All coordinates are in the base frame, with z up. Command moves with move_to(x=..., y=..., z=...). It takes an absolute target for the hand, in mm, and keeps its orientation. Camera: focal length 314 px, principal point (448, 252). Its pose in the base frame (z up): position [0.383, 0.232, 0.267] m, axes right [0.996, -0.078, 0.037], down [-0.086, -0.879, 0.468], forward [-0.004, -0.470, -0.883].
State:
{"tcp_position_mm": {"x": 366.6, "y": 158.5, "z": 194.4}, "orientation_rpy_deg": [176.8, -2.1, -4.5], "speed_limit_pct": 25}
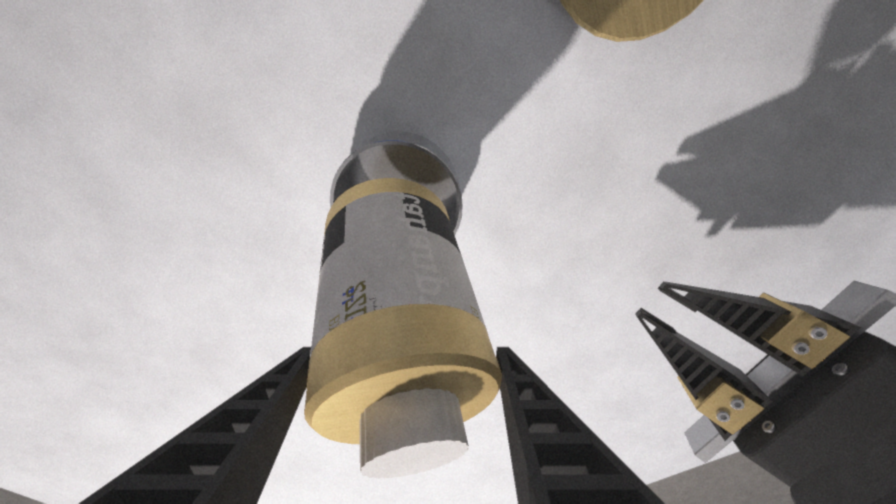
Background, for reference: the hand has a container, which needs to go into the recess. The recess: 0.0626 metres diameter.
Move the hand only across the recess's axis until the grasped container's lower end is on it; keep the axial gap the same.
move_to(x=368.6, y=161.2, z=194.4)
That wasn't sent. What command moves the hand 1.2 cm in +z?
move_to(x=366.6, y=158.5, z=206.4)
